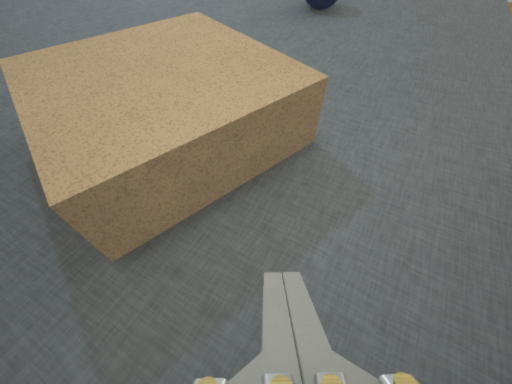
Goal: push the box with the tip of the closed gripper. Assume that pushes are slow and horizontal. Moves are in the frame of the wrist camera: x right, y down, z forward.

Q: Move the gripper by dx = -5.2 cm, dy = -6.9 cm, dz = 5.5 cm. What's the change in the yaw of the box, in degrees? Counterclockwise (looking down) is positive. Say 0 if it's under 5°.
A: 0

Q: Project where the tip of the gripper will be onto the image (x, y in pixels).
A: [186, 137]

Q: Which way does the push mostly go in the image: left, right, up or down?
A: up

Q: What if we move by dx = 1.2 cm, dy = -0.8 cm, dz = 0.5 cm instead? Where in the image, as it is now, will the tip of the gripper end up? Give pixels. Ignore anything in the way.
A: [310, 261]
